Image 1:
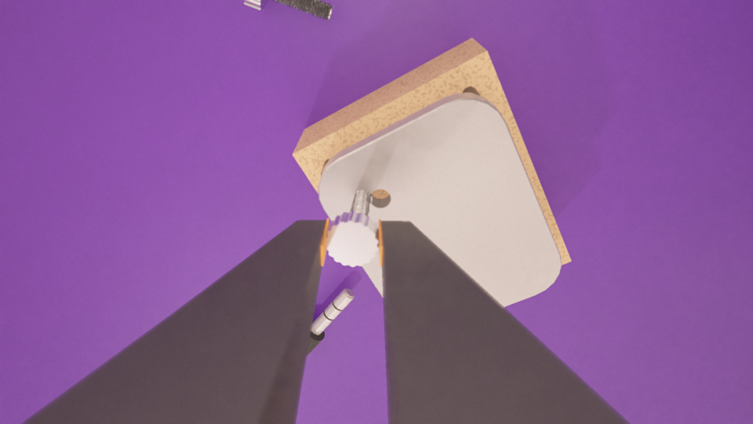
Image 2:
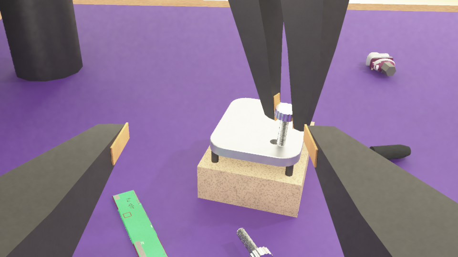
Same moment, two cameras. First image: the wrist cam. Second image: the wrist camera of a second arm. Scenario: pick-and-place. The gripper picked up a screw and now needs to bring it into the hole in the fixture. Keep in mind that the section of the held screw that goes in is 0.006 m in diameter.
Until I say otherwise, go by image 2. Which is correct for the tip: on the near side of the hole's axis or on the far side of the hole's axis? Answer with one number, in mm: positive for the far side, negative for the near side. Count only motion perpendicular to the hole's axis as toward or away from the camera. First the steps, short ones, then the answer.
Image 2: tip at (280,144), hole at (274,141)
Image 1: tip at (363,197), hole at (380,198)
Let g be the gap along the axis, d the offset away from image 2's camera, and s the offset to the right in image 2
s ≈ 4.0 mm
In image 2 it looks -1.2 mm out along the axis: 0.85 g + 0.53 d = -1.2
In image 1 it looks -5.5 mm across the axis (right is positive): 0.59 d - 0.81 s = -5.5
Solving: g = 1.0 mm, d = -3.8 mm
So: -3.8
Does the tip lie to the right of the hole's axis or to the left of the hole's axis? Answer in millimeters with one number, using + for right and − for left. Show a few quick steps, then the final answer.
Tip at (280,144), hole at (274,141)
Gap along the axis ≈ 1.0 mm
Pushed straight in, it lands at (280,145)
Its miss has a component of 6.0 px right
Scale that way ≈ 1.49 px/mm
Offset = 6.0 / 1.49 = 4.0 mm
So: 4.0
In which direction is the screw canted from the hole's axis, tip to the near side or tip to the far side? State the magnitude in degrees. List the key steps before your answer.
If it were straight, the screw would be seen about 58° from end-on
It's seen about 56° from end-on
Its tail end leans 58 - 56 = 2° to the near side, so its tip points to the far side
So: 2° to the far side
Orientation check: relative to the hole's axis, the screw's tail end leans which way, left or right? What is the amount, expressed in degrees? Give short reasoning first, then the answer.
Tip at (280,144)
20 mm back along its center line: (285,118)
If it were straight, that would be at (283,118)
The difference has a component of 1.8 px right
At about 1.56 px/mm, that's 1.8 / 1.56 = 1.2 mm
Its tail end leans asin(1.2 / 20) = 3° that way, so its tip points left
So: 3° right
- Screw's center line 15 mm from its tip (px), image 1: (357,221)
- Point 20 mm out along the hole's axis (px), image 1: (379,230)
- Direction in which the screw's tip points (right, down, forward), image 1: [0.10, -0.49, 0.86]
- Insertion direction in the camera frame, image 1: [0.03, -0.49, 0.87]
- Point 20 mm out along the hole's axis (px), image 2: (277,116)
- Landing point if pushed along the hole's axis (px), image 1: (363,196)
